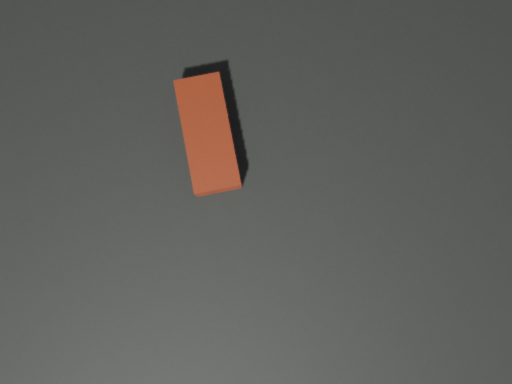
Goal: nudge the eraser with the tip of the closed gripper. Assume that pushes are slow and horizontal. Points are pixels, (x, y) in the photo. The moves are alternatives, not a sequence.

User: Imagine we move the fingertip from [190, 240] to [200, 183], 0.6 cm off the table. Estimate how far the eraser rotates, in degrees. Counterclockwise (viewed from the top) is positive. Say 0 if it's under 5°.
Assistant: 0

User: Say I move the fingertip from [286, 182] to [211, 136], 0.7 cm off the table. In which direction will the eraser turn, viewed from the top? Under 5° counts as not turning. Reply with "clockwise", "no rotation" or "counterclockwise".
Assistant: clockwise

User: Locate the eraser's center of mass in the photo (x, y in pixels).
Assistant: [208, 135]

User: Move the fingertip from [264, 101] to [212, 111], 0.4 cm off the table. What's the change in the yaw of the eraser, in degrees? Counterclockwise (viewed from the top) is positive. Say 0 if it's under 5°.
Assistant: 35

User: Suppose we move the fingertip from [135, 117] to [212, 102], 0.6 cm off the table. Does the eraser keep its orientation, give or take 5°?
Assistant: No.

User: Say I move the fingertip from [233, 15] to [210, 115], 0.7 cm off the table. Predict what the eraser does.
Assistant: It slides along with almost no turn.
